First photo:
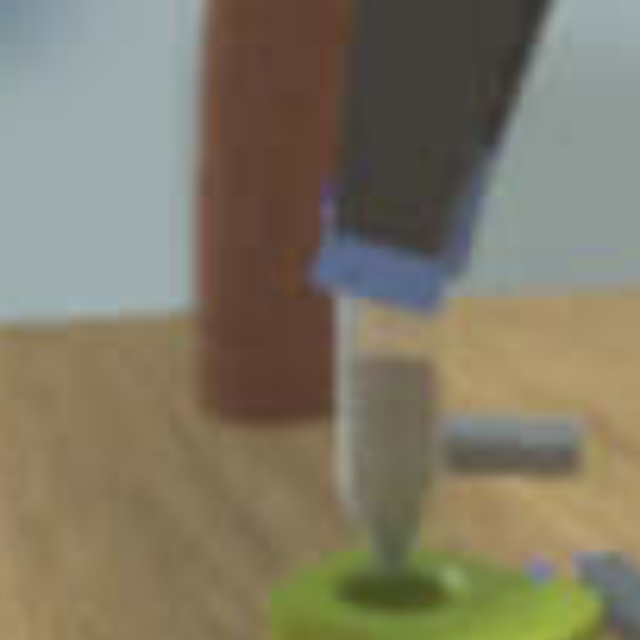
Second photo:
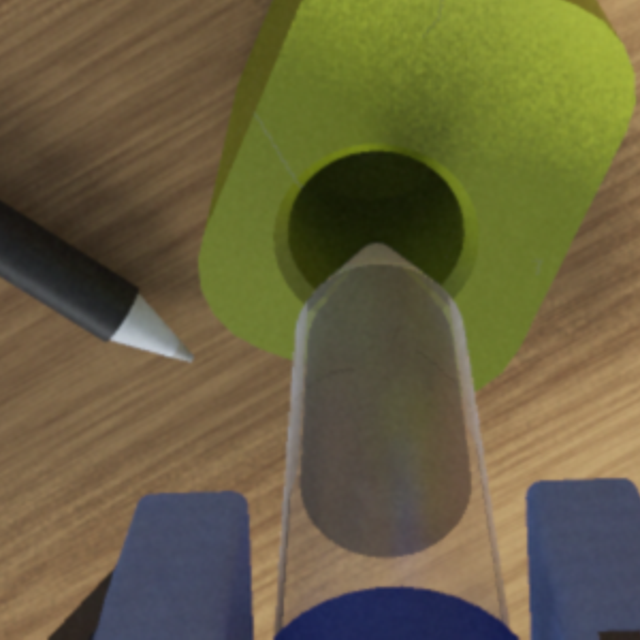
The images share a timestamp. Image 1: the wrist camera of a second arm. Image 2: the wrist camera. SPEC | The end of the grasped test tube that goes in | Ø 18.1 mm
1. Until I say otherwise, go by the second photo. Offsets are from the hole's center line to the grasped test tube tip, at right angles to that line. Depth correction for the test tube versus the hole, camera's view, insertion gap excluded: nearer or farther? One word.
nearer

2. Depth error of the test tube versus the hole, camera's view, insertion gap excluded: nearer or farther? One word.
farther
